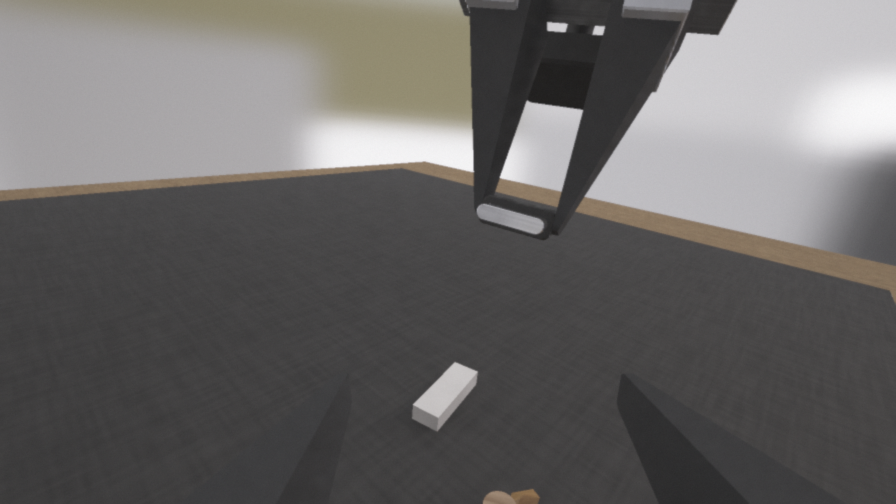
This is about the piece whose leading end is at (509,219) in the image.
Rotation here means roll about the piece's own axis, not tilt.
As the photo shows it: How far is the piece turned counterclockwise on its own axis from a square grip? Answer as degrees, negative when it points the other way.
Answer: -2.3
